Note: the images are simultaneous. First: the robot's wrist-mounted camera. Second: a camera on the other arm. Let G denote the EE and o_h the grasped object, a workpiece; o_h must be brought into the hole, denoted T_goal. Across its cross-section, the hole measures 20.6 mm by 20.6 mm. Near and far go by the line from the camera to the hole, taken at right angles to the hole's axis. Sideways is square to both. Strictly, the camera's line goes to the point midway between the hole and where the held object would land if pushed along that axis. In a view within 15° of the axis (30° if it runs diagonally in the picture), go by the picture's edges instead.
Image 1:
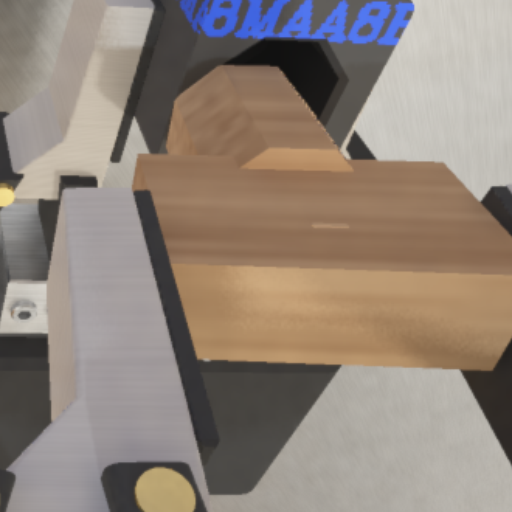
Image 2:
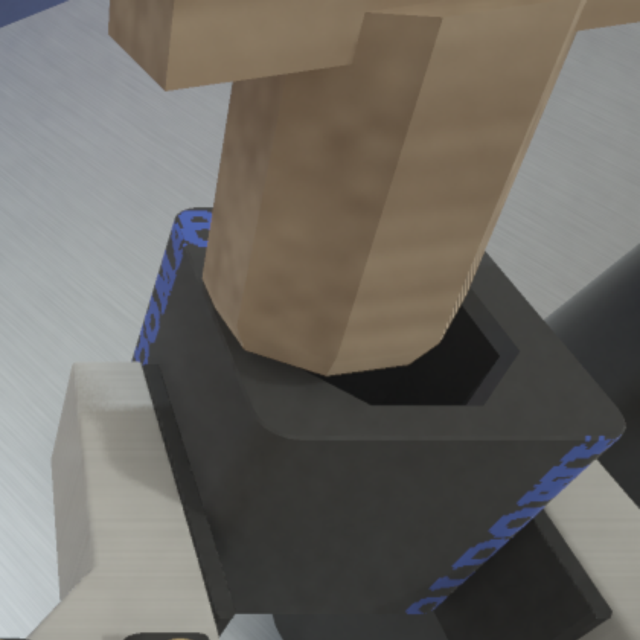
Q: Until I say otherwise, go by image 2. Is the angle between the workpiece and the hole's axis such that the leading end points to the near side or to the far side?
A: Near side

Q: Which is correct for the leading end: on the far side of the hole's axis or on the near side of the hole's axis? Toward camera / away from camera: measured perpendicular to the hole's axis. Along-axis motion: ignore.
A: Near side

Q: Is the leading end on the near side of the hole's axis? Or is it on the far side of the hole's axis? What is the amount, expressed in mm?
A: 5.0 mm to the near side
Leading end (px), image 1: [229, 115]
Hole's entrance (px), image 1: [267, 103]
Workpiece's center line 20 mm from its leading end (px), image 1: [265, 183]
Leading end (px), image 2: [319, 315]
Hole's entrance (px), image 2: [372, 316]
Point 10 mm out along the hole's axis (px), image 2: [426, 225]
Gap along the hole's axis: 1.5 mm
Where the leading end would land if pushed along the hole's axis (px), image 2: [312, 328]
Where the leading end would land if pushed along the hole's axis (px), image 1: [226, 110]
